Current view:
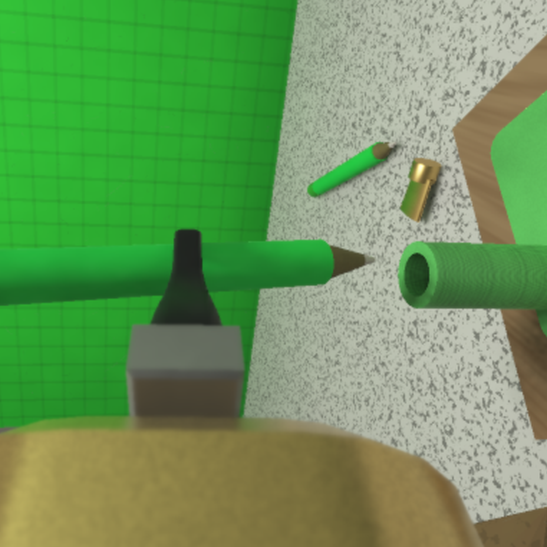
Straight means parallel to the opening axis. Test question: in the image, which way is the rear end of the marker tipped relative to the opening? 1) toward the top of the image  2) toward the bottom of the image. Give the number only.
2

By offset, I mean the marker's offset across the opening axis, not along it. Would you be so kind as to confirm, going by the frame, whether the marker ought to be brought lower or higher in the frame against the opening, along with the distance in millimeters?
Lower, 4.6 mm

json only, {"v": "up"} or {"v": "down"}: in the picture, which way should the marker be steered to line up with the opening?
{"v": "down"}

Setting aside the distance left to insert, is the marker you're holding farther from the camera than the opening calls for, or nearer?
Nearer

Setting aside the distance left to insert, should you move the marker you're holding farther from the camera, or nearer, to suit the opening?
Farther

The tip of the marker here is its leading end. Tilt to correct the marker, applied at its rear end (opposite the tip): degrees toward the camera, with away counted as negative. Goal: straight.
-10°
